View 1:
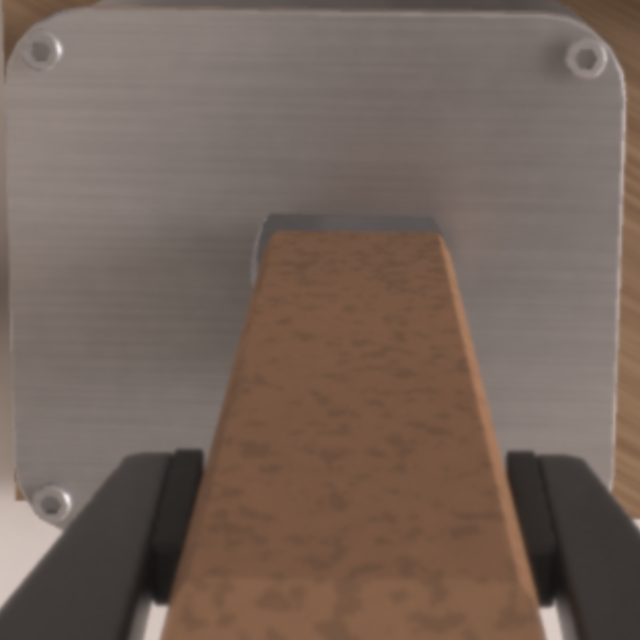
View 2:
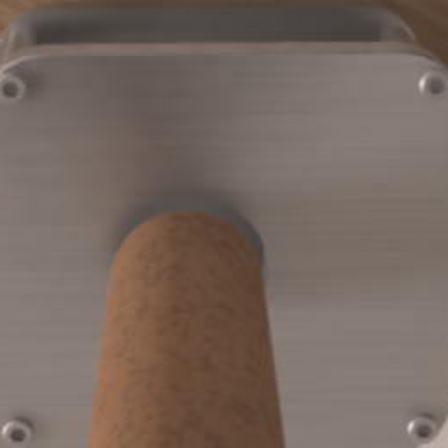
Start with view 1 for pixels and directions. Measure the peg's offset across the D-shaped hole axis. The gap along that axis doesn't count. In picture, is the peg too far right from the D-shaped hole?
Yes

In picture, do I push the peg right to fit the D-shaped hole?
No

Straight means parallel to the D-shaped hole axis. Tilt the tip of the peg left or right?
Right

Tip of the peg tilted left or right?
Left
